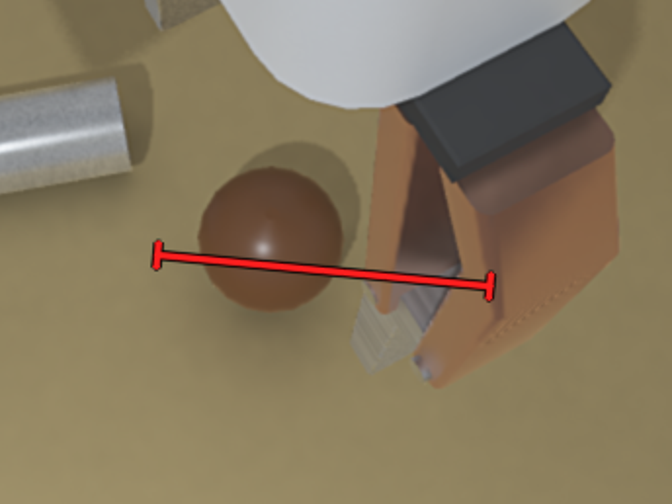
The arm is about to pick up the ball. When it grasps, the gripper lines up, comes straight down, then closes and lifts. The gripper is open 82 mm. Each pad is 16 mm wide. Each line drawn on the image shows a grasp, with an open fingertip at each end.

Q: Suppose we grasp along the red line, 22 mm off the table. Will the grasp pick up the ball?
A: Yes
